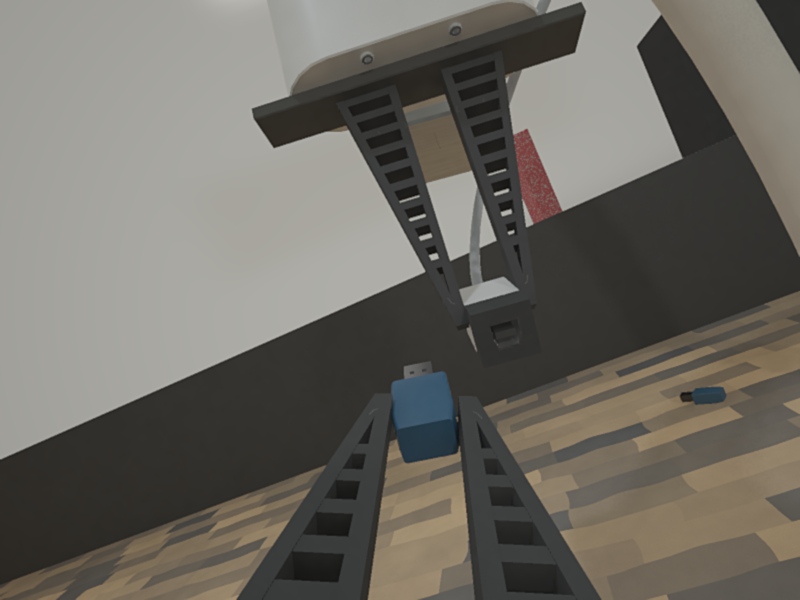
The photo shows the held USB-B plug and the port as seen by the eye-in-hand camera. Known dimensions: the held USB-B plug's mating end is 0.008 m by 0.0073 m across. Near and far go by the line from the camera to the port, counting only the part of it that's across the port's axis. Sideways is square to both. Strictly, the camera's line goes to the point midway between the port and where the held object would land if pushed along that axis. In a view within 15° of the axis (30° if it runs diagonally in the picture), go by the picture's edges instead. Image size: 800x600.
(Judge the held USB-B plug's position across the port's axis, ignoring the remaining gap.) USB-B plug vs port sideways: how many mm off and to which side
28.6 mm, left
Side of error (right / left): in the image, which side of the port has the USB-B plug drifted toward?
Left
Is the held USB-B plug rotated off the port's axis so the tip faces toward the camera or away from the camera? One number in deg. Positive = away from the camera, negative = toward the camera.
-2.3
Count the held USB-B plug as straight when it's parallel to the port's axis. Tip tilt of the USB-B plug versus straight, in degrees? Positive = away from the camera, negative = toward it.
-2.3°
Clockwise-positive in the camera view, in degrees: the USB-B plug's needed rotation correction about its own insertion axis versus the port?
-4.1°
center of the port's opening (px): (506, 334)
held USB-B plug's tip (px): (419, 374)
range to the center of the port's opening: 15.1 cm
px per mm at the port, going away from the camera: 3.1
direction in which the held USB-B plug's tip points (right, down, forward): [-0.01, -0.27, 0.96]
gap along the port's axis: 8.5 mm
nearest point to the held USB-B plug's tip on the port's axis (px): (512, 343)
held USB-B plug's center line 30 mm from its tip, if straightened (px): (424, 423)
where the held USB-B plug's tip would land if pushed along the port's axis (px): (418, 364)
